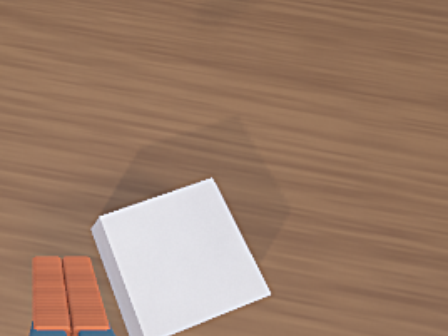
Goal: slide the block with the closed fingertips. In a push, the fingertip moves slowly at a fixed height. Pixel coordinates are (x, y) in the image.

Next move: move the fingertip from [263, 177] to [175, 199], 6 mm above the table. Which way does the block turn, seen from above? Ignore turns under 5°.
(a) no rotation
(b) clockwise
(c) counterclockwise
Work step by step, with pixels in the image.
In the image, it goes mostly left.
The center of mass is at [172, 258]. Projected to the push's height, it's at [166, 261].
The push's line passes above the center of mass.
Pushing left, above the center of mass, turns it counterclockwise.
Answer: c
